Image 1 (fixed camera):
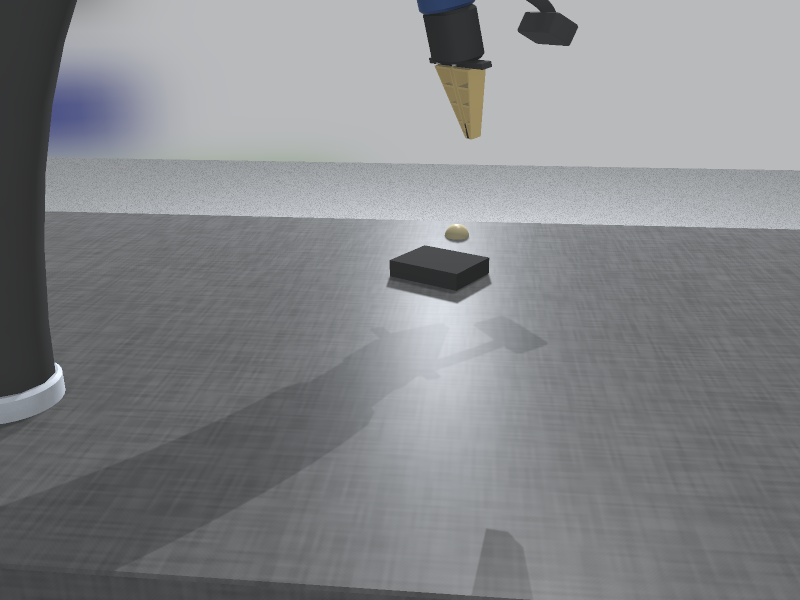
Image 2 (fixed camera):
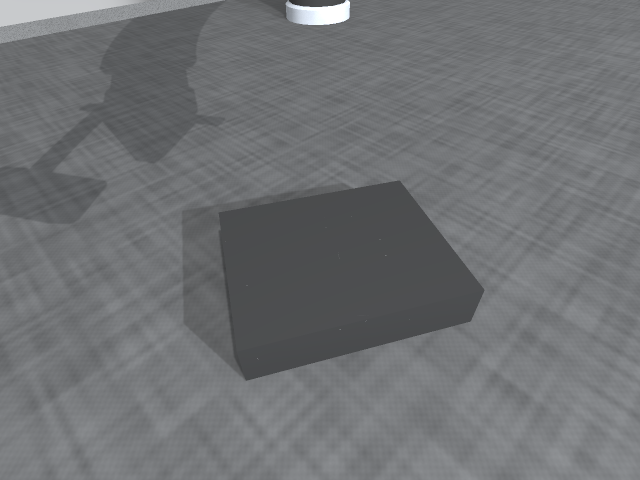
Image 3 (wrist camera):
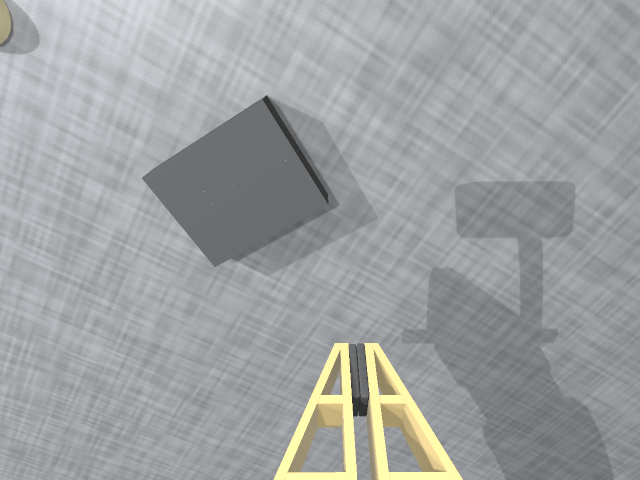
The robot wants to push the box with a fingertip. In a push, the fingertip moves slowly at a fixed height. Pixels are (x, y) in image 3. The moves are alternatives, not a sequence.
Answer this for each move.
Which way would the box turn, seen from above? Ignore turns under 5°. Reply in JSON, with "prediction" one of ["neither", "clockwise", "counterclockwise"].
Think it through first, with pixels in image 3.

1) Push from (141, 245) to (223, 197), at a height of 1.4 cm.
Center of mass: (239, 186)
The line of the push goes through the center of mass.
That leaves almost no lever to turn it.
Answer: {"prediction": "neither"}

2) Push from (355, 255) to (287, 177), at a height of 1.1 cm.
Center of mass: (239, 186)
Looking along the push, its line passes 3.0 cm right of the center of mass.
Pushing on the right turns it counterclockwise.
Answer: {"prediction": "counterclockwise"}
